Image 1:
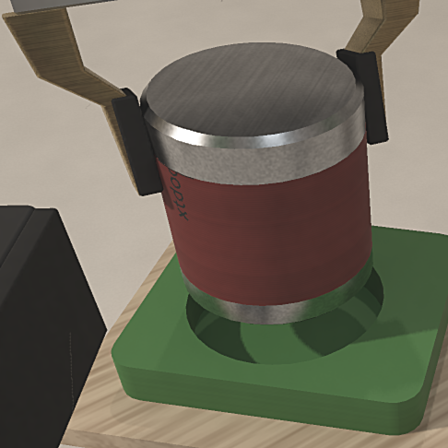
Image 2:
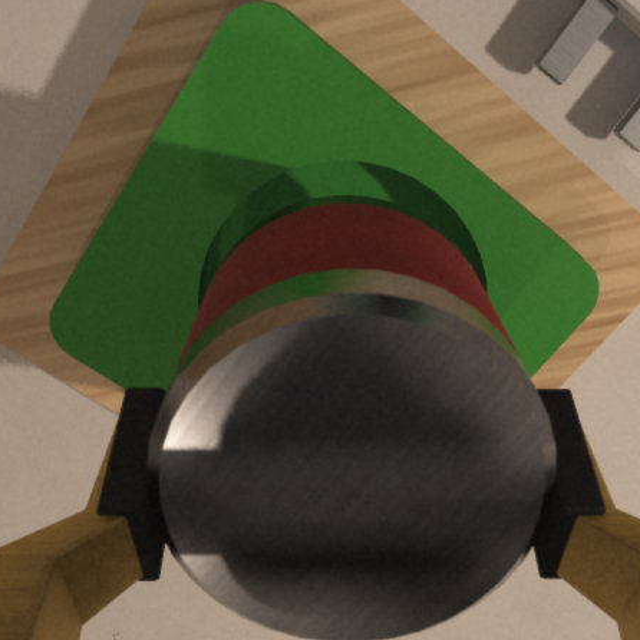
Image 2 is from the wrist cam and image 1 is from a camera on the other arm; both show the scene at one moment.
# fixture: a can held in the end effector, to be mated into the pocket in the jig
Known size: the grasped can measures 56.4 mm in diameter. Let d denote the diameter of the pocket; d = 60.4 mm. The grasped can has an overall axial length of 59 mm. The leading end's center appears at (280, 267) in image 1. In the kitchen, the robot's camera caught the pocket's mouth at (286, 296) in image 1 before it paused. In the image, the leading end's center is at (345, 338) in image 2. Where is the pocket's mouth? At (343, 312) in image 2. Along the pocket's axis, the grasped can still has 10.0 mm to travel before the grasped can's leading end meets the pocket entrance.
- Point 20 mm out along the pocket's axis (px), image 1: (278, 244)
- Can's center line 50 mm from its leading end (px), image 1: (257, 117)
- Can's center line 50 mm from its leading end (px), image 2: (351, 464)
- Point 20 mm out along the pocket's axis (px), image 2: (345, 348)
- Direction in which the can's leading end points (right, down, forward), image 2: [-0.03, -0.49, 0.87]
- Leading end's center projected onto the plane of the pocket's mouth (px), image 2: (344, 320)
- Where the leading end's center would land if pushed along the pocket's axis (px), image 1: (284, 293)

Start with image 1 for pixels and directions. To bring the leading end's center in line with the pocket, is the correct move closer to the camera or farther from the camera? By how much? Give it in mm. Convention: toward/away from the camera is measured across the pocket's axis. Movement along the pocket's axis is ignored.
Closer, 1.8 mm

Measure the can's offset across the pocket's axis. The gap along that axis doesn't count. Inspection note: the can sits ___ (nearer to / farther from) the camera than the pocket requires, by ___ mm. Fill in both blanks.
Farther from, 1.8 mm

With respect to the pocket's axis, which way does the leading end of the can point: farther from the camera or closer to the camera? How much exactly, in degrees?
Closer, 0.2 degrees

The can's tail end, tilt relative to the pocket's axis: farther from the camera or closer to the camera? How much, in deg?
Farther, 0.2 degrees

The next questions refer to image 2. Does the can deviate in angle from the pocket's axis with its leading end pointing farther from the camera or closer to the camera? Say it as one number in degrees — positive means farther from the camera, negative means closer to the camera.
-0.1
